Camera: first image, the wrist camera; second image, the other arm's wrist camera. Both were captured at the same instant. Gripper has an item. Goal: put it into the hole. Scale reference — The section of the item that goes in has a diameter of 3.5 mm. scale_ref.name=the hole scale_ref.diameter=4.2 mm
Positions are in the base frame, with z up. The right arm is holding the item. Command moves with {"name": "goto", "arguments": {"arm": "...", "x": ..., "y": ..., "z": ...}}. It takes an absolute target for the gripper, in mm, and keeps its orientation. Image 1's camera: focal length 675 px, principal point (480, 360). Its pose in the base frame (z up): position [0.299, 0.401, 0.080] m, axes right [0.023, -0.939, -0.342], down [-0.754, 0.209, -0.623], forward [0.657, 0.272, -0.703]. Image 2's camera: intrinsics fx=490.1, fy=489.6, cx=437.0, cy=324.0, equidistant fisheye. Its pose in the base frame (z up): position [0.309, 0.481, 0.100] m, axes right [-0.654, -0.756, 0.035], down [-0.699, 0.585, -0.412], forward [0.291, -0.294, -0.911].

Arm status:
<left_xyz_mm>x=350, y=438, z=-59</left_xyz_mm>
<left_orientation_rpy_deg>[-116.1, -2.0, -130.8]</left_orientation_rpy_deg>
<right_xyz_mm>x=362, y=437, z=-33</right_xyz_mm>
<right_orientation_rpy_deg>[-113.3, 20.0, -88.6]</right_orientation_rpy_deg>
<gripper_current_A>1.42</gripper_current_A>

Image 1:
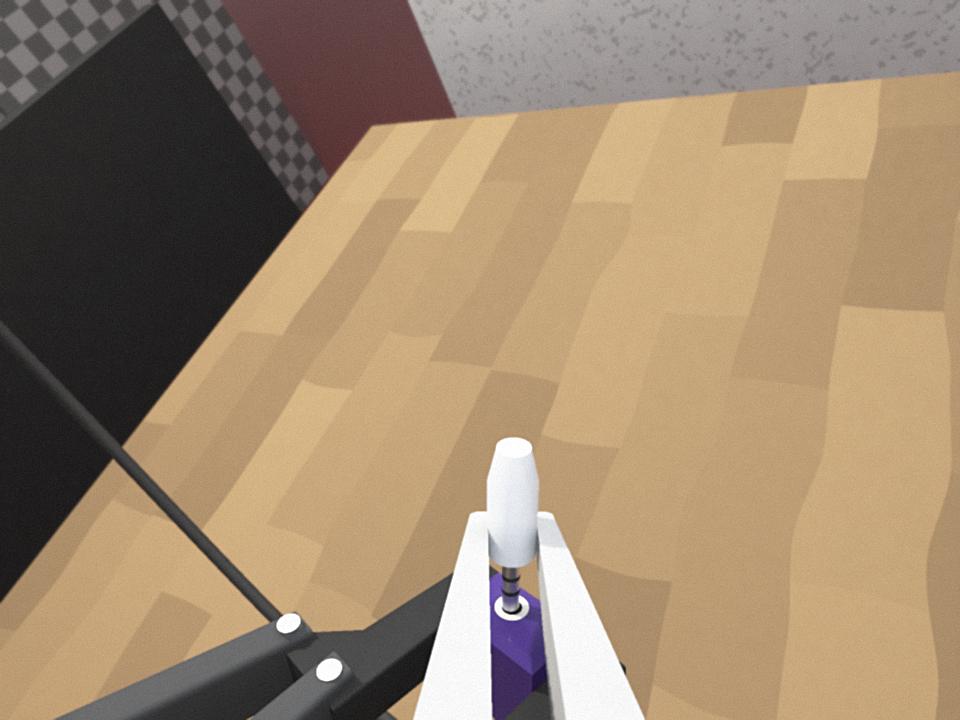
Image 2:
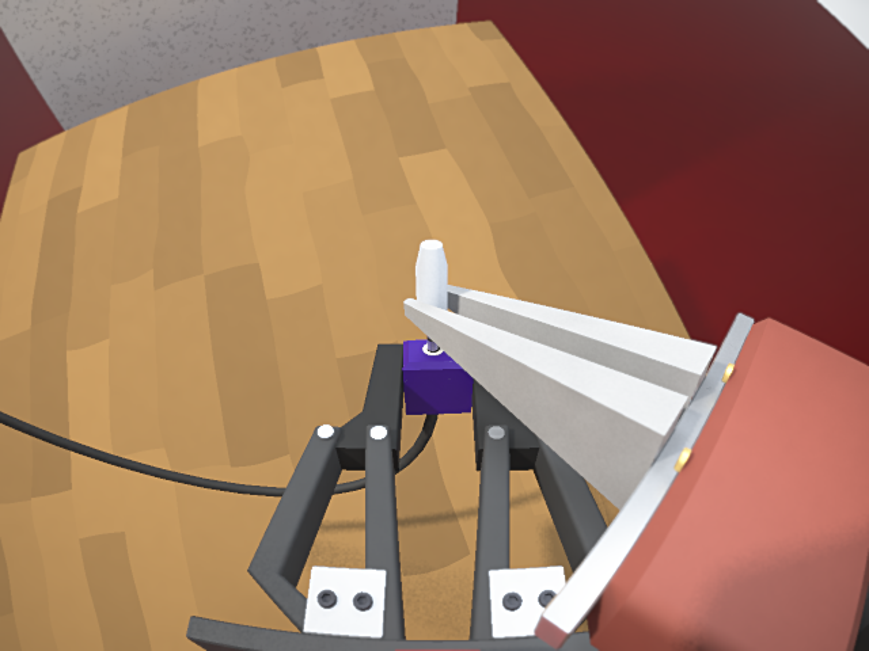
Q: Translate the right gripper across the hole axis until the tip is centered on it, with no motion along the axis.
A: {"name": "goto", "arguments": {"arm": "right", "x": 362, "y": 437, "z": -33}}
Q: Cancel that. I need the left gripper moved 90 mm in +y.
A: {"name": "goto", "arguments": {"arm": "left", "x": 350, "y": 528, "z": -59}}
